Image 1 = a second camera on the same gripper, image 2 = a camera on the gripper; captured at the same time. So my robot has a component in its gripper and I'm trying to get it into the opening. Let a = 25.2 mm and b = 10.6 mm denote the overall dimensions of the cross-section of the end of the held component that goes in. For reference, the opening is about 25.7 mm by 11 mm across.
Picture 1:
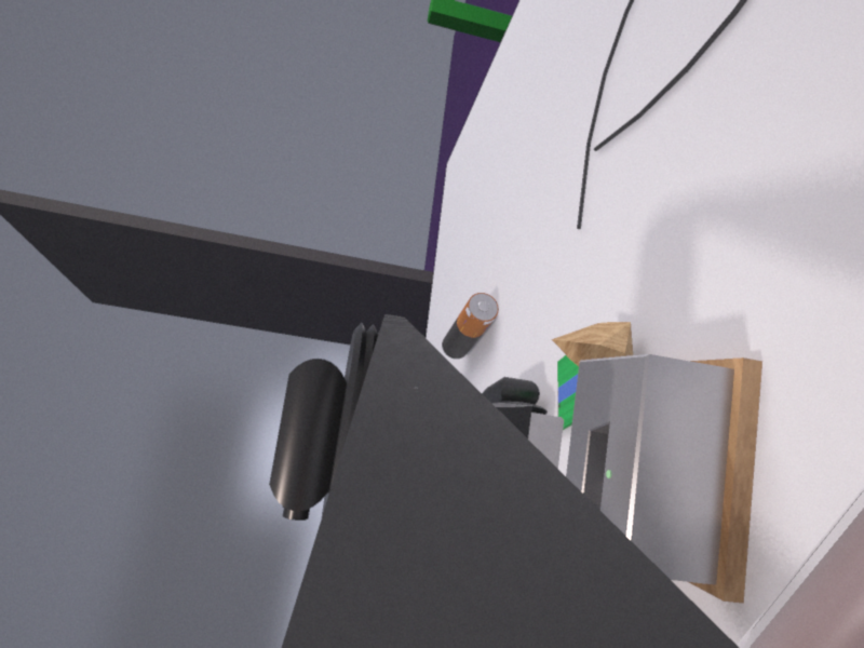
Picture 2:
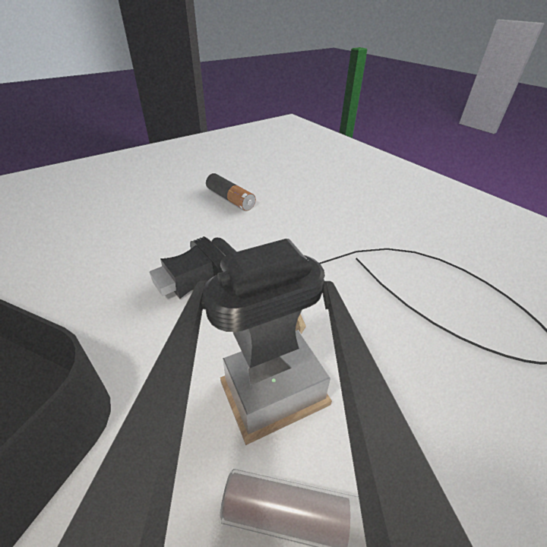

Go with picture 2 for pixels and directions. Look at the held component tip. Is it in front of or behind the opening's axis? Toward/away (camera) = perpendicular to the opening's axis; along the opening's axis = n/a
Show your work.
Picture 2: tip at [265, 353], opening at [267, 368]
Picture 1: tip at [551, 463], opening at [594, 469]
Let g be the gap along the axis, d the offset away from picture 2's camera, and s the offset to the right in picture 2
s ≈ -1.2 mm
In picture 2 it looks 8.0 mm out along the axis: 0.54 g + 0.84 d = 8.0
In picture 1 it looks 11.3 mm out along the axis: 0.89 g + 0.39 d - 0.22 s = 11.3
Solving: g = 11.5 mm, d = 2.2 mm
Answer: Behind
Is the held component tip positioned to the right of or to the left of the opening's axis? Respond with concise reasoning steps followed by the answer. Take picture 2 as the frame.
Tip at [265, 353], opening at [267, 368]
Gap along the axis ≈ 11.4 mm
Pushed straight in, it lands at [265, 365]
Its miss has a component of 2.0 px to the left
Scale that way ≈ 1.71 px/mm
Offset = 2.0 / 1.71 = 1.2 mm
Answer: Left
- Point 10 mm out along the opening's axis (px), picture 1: [559, 464]
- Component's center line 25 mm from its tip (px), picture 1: [461, 451]
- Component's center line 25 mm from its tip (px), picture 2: [265, 325]
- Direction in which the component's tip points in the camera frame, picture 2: [-0.01, 0.76, 0.65]
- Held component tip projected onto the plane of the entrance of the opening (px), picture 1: [590, 468]
